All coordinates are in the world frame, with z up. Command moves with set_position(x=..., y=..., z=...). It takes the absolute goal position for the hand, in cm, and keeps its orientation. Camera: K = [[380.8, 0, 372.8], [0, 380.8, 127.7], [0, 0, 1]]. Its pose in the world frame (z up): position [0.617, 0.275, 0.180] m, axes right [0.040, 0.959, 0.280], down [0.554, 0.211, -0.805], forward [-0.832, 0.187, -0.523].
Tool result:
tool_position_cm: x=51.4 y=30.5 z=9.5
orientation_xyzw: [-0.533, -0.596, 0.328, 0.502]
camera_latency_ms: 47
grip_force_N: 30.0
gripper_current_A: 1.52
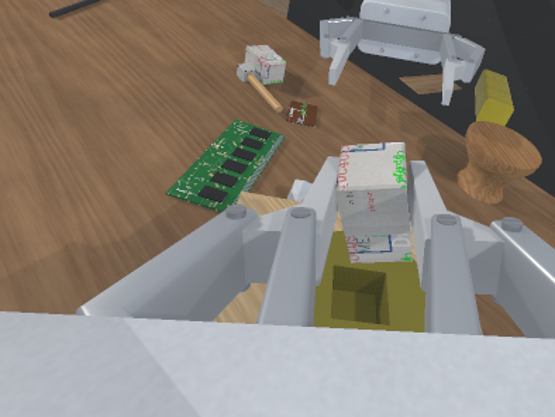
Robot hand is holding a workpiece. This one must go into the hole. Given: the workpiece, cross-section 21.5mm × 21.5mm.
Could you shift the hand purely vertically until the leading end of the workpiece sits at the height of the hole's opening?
set_position(x=51.4, y=30.5, z=5.9)
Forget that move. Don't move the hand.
set_position(x=51.4, y=30.5, z=9.5)
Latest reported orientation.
[-0.533, -0.596, 0.328, 0.502]
